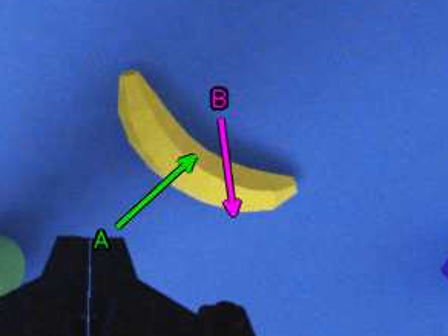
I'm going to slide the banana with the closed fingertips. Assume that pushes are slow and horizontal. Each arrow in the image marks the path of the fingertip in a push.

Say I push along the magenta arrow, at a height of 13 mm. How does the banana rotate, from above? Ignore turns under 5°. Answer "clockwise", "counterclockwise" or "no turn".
clockwise
